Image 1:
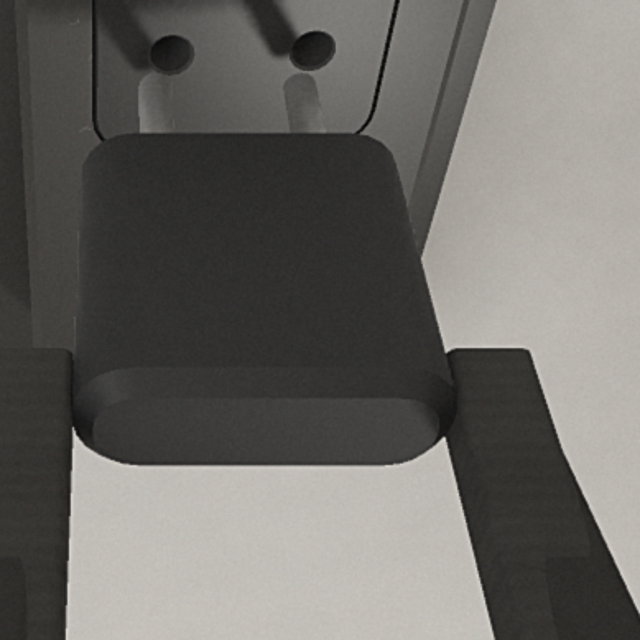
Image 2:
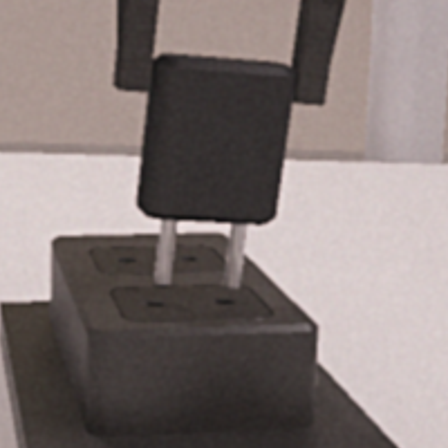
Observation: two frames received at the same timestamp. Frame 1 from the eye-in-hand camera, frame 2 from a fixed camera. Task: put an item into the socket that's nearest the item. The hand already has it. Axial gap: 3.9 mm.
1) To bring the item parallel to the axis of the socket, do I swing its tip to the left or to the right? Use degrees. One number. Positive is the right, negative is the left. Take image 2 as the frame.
5

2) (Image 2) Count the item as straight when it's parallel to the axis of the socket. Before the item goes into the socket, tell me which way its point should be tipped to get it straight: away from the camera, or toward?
Toward

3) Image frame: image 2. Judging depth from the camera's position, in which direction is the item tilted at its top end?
Toward the camera's position

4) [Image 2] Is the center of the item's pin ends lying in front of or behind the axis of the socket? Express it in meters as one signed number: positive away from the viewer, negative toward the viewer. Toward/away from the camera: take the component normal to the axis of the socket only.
0.003

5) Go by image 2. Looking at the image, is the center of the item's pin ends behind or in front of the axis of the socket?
behind

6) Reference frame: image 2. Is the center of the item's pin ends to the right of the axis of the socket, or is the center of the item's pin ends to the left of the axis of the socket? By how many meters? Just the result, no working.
right, 0.002 m

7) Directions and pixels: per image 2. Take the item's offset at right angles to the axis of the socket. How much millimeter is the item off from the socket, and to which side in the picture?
2 mm to the right

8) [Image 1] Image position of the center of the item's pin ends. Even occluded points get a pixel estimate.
(227, 85)

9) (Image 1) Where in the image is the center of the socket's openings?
(242, 53)

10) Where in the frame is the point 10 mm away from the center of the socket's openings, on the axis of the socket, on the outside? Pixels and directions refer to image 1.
(253, 98)

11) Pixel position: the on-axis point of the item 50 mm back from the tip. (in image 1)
(256, 354)

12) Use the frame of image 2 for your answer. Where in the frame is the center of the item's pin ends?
(196, 285)

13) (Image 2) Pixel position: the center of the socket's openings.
(189, 302)

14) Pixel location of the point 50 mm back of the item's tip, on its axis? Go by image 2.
(219, 101)

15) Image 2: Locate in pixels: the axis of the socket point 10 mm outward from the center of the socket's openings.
(190, 265)

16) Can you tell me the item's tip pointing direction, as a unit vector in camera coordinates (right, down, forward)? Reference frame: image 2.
[-0.10, 0.97, 0.23]

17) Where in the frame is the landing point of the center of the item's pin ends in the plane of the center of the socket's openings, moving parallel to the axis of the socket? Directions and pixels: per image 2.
(196, 299)

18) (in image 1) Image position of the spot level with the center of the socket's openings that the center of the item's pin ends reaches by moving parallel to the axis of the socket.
(223, 67)
